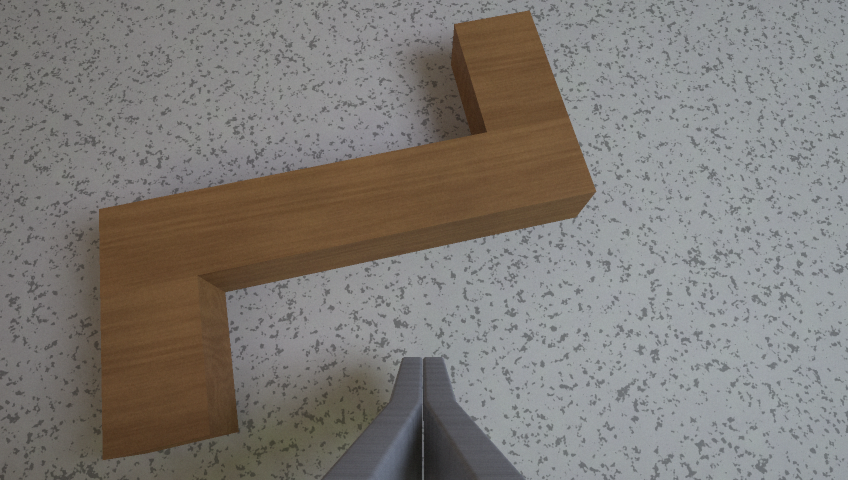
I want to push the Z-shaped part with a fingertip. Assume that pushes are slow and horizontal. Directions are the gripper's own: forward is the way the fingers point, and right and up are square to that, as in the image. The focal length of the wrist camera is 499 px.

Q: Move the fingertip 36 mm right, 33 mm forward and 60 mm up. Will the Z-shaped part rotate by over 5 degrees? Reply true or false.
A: true
